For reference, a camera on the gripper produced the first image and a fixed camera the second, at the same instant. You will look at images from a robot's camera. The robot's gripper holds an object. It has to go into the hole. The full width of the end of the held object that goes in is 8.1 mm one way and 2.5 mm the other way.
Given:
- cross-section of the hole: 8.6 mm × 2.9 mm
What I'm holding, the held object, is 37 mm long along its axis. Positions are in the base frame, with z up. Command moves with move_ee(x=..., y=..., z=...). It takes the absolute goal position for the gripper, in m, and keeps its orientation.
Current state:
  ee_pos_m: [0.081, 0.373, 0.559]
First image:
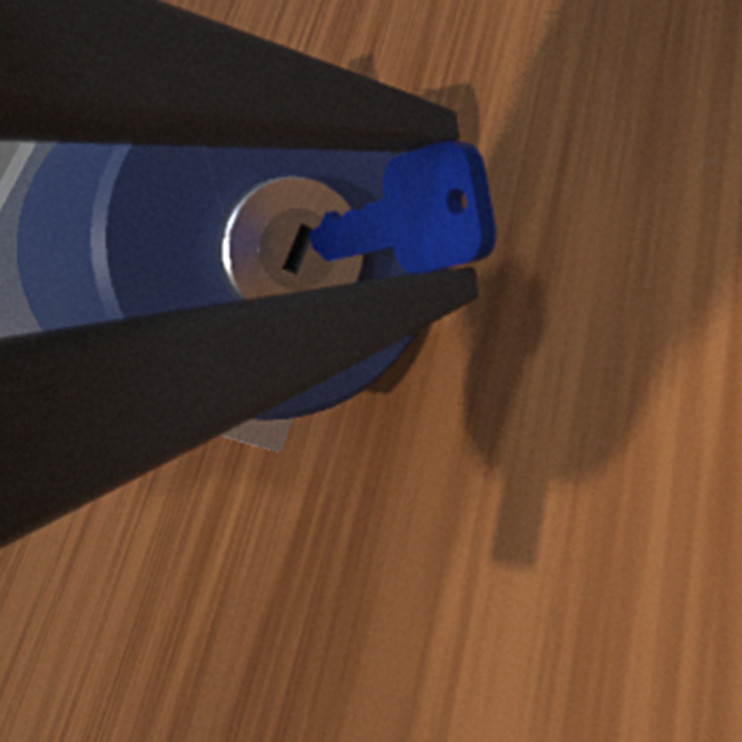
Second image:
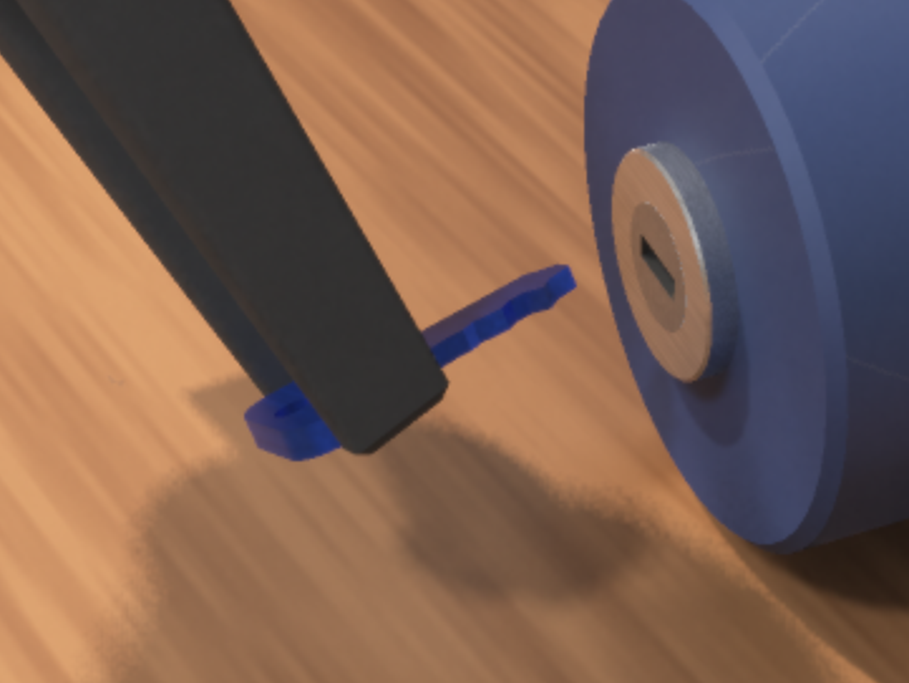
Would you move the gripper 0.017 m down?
move_ee(x=0.081, y=0.373, z=0.542)
